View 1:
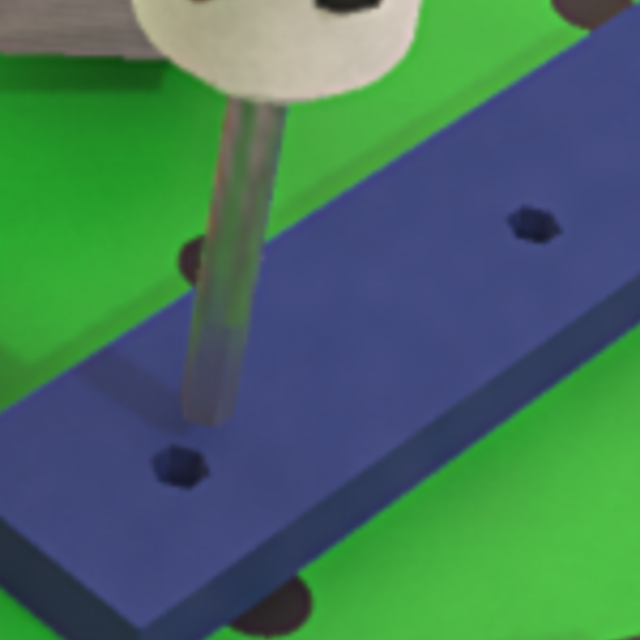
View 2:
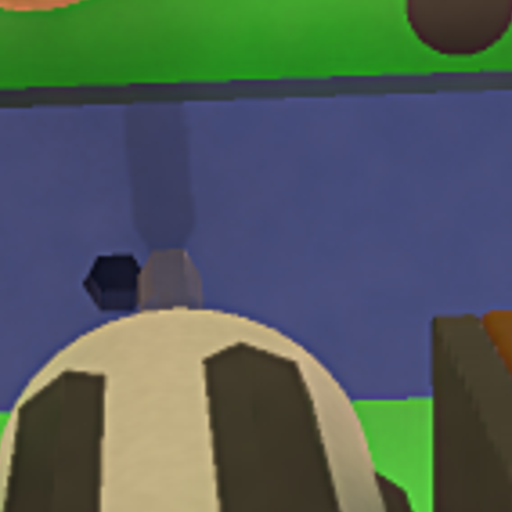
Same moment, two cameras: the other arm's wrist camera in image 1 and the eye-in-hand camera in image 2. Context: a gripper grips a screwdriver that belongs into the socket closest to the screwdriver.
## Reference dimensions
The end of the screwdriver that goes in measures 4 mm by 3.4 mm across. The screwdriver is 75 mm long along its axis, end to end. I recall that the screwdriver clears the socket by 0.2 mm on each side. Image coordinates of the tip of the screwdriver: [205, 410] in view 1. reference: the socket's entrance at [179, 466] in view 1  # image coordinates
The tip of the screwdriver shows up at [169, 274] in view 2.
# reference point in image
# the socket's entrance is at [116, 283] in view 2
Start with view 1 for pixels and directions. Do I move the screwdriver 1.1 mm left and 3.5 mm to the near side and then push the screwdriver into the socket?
Yes. It's already straight, so go ahead.
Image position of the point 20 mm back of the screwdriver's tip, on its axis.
[241, 195]
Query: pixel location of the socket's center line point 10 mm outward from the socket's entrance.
[196, 364]
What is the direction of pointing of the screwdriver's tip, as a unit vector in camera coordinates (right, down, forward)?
[-0.07, 0.69, 0.72]
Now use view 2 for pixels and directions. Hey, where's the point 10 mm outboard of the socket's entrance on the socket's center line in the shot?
[115, 330]
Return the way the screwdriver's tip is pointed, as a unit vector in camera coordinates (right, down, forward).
[0.00, -0.19, 0.98]
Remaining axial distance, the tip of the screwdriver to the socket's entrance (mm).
2.4 mm
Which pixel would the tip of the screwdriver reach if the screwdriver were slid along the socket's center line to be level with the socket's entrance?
[168, 264]
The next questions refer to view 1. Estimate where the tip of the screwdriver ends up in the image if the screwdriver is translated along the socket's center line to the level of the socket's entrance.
[201, 434]
